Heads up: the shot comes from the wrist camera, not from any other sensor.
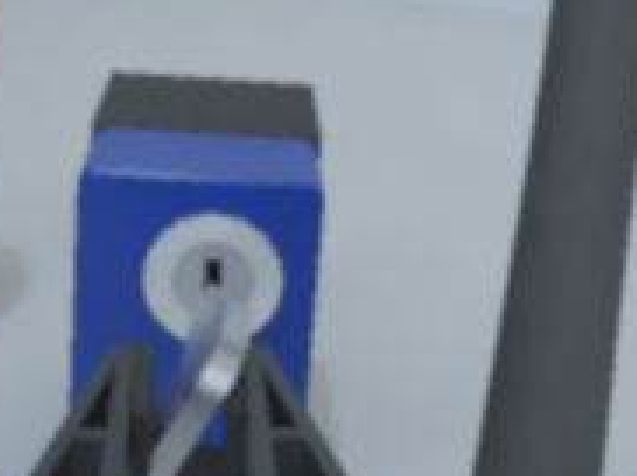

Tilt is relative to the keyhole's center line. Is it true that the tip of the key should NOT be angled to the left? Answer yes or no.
no

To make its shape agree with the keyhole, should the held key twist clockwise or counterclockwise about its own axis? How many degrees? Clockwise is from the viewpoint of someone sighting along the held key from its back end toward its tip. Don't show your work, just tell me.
27 deg counterclockwise

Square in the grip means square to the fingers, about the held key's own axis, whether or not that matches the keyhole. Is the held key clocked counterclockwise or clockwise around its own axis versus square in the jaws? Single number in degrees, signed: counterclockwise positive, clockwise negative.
-30

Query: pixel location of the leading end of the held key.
[212, 293]

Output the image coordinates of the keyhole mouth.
[212, 281]

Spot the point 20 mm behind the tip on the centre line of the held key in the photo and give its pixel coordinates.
[201, 344]

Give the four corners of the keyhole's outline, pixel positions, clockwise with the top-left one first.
[205, 258], [223, 259], [220, 303], [202, 302]

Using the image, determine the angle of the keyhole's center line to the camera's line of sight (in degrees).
20

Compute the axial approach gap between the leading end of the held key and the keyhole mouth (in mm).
10

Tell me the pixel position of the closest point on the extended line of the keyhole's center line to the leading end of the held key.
[211, 304]

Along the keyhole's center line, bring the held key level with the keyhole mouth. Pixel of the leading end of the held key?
[214, 270]

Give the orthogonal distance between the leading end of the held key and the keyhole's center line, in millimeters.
2
